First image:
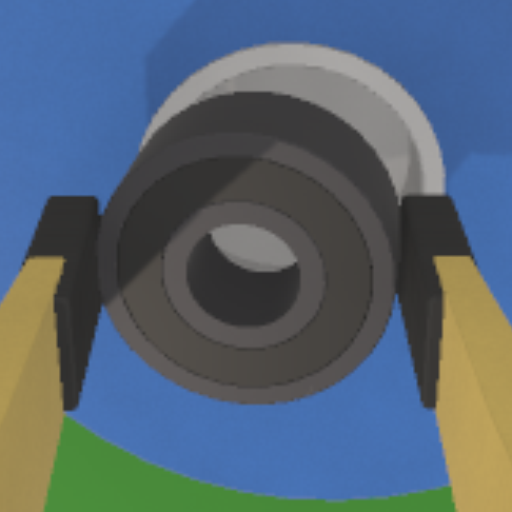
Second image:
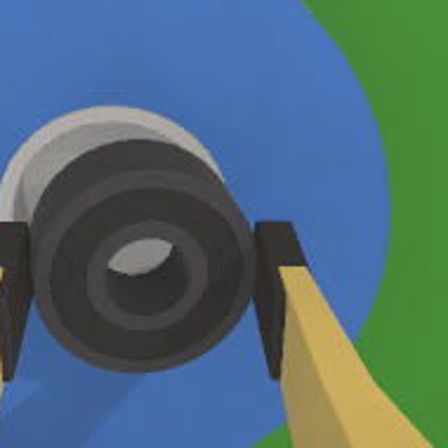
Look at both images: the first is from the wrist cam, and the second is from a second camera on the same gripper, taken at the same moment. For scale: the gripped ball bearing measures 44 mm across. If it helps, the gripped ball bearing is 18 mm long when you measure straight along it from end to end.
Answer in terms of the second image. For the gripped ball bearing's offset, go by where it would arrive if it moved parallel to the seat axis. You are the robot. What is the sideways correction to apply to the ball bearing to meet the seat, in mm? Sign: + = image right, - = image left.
-4.7 mm
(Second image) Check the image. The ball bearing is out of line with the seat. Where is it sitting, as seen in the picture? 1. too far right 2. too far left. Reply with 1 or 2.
1
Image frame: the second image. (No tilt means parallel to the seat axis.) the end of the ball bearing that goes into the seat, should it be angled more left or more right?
right
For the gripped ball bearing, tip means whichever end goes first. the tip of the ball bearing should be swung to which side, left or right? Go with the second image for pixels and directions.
right
